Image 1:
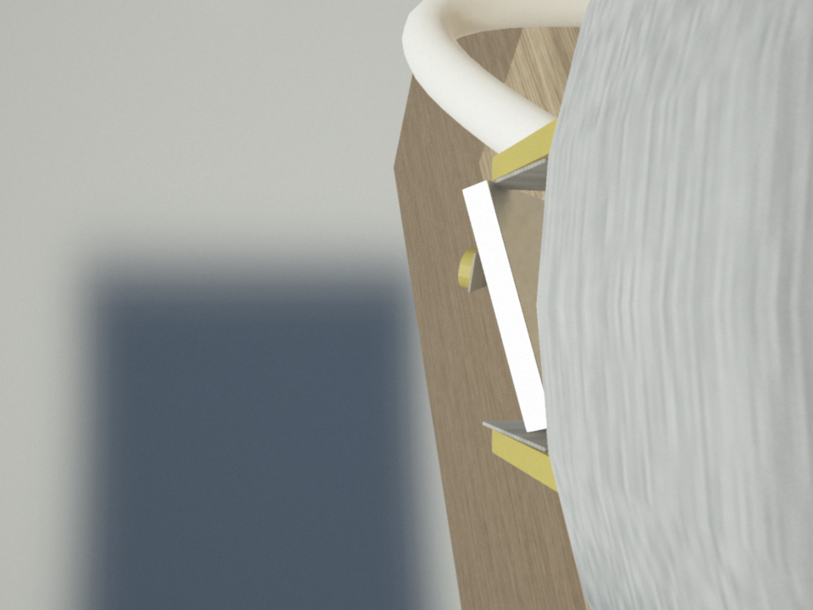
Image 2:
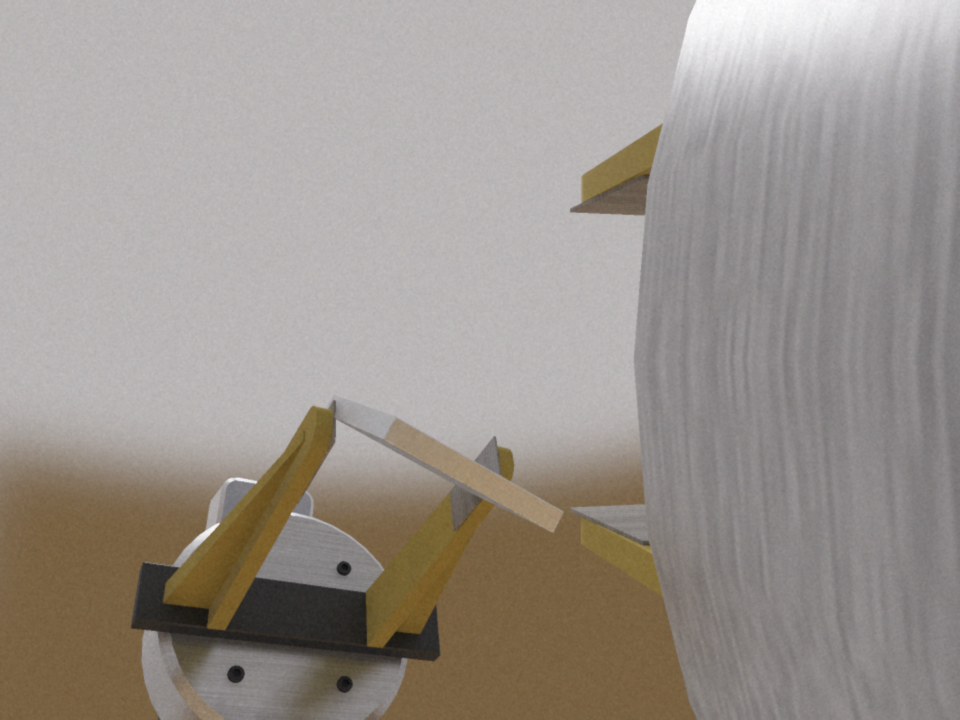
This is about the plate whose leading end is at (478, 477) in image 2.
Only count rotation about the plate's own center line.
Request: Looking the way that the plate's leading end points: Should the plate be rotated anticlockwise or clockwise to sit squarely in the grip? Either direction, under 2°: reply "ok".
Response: clockwise
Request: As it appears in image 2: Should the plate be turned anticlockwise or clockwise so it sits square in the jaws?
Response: anticlockwise
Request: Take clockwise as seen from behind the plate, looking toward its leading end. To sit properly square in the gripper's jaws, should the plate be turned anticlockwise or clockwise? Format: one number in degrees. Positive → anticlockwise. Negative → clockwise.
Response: -16
